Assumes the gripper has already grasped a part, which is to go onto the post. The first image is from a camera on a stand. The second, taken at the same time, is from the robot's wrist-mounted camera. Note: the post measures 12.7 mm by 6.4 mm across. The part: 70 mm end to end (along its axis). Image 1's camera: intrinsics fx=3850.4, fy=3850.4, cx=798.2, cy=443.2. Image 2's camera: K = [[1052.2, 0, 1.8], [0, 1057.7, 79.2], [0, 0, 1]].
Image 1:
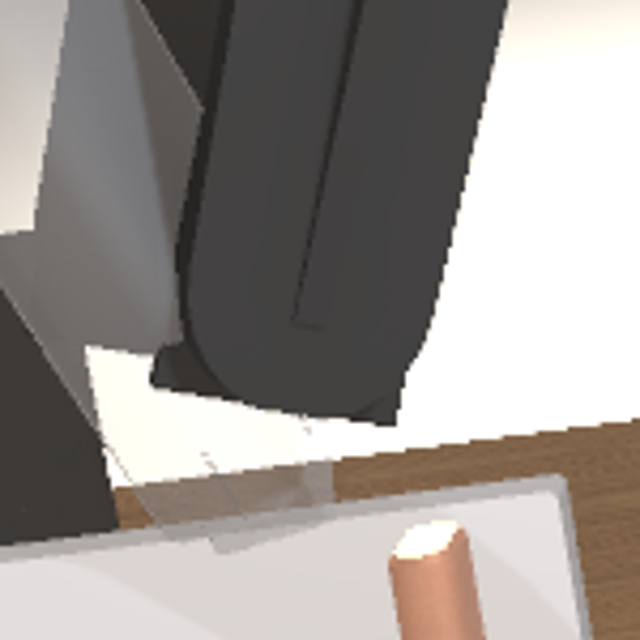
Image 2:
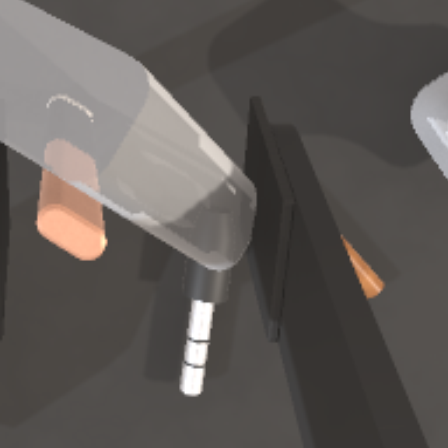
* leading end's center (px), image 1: (276, 473)
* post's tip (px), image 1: (426, 539)
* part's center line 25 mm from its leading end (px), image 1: (164, 291)
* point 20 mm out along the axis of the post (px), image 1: (389, 329)
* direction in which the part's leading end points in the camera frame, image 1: [0.31, 0.66, 0.68]
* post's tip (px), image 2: (71, 233)
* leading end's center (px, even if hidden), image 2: (171, 195)
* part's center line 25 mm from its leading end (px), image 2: (123, 159)
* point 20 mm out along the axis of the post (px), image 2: (71, 268)
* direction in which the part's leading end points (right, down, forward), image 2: [0.41, 0.30, 0.86]
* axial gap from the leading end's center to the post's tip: 5.6 mm
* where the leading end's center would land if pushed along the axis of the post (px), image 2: (167, 187)
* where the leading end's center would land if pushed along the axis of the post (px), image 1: (286, 530)

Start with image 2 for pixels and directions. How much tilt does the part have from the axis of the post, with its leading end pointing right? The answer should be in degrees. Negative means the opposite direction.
+21

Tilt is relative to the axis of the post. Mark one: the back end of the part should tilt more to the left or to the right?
right

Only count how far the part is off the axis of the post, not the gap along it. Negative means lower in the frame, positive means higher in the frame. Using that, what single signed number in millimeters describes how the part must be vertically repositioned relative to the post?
-8.0 mm

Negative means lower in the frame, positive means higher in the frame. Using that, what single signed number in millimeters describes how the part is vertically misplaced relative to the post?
+8.0 mm

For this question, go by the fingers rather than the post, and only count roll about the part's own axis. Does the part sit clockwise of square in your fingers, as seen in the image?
Yes

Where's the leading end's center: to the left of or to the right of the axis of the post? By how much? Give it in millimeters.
right, 16.0 mm

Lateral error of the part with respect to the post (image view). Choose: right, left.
Right

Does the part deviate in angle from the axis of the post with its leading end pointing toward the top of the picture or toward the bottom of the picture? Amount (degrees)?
down, 23°

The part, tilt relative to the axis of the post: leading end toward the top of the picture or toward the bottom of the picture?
down
